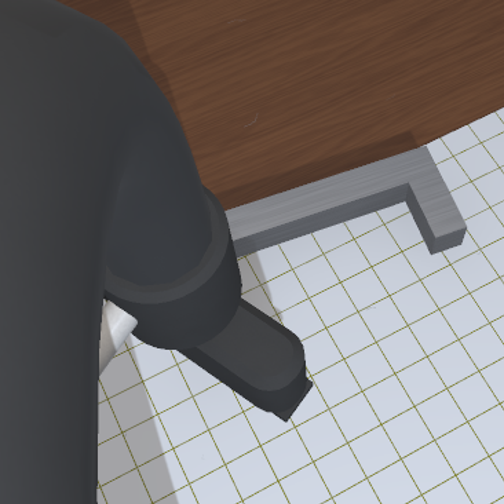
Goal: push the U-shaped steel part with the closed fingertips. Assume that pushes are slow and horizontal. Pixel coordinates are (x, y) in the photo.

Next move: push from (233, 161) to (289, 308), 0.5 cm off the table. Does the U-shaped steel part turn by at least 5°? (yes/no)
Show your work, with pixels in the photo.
In the photo, it goes mostly down.
The center of mass is at (317, 221). Projected to the push's height, it's at (318, 226).
The push's line passes left of the center of mass.
Pushing down, left of the center of mass, turns it counterclockwise.
Answer: yes
